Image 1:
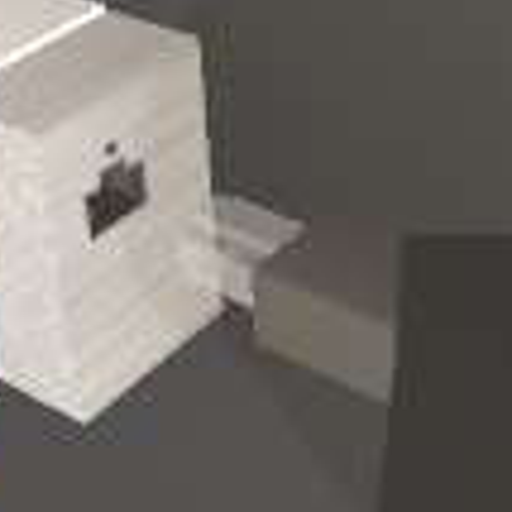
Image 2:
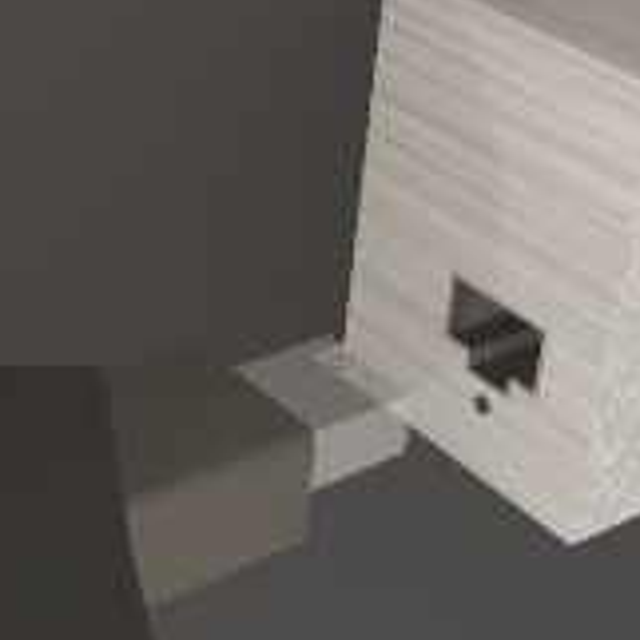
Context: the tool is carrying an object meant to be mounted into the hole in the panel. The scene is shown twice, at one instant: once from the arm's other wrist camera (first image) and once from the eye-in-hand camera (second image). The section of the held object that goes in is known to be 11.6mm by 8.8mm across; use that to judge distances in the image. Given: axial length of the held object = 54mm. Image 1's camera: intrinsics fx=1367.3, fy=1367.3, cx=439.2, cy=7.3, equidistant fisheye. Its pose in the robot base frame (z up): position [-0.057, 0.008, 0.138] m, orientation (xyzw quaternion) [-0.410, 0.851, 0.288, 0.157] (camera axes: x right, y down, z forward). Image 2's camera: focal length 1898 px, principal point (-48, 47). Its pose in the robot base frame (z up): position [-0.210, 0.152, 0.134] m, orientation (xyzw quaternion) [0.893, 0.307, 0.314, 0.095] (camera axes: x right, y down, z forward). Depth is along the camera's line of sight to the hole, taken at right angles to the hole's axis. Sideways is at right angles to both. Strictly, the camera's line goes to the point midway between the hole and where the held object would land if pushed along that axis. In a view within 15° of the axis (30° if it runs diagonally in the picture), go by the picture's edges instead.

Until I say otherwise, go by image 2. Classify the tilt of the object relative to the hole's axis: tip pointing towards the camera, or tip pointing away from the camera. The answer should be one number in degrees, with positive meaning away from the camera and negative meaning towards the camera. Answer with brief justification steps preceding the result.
If it were straight, the object would be seen about 54° from end-on
It's seen about 52° from end-on
Its back end leans 54 - 52 = 2° towards the camera, so its tip points away from the camera
Final answer: 2
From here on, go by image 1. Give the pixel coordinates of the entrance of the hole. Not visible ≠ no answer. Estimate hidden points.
(116, 199)
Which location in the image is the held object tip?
(206, 234)
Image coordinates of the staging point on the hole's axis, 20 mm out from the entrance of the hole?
(226, 243)
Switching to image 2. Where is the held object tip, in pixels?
(367, 391)
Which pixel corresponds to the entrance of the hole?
(494, 333)
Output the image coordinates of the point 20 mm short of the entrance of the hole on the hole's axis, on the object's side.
(340, 389)
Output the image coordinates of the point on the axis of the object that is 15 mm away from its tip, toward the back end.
(247, 437)
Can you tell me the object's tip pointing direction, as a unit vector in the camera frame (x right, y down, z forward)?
[0.85, -0.19, 0.50]
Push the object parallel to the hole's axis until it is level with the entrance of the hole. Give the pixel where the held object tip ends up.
(497, 343)
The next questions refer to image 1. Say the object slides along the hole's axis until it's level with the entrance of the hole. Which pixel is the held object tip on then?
(113, 197)
